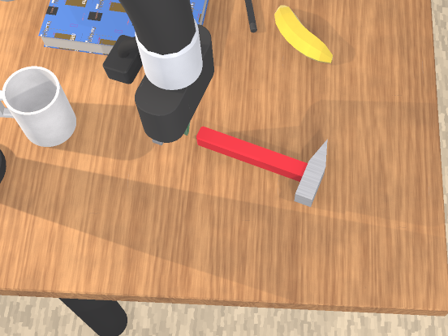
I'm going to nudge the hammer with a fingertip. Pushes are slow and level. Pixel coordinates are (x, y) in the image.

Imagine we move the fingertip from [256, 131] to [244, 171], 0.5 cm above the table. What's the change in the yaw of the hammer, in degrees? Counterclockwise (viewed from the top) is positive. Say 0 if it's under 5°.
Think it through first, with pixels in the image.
In the image, it goes mostly down.
The center of mass is at [306, 174].
The push's line passes left of the center of mass.
Pushing down, left of the center of mass, turns it counterclockwise.
Answer: 26
